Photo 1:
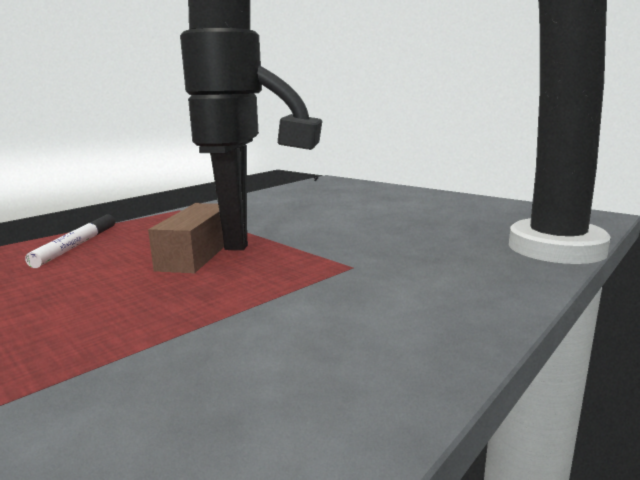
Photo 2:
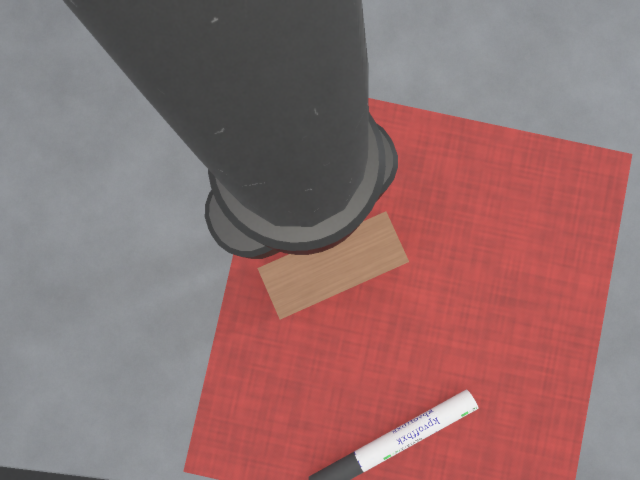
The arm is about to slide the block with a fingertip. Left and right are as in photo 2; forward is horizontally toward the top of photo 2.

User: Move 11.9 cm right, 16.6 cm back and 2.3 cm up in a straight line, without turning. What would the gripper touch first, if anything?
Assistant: The block
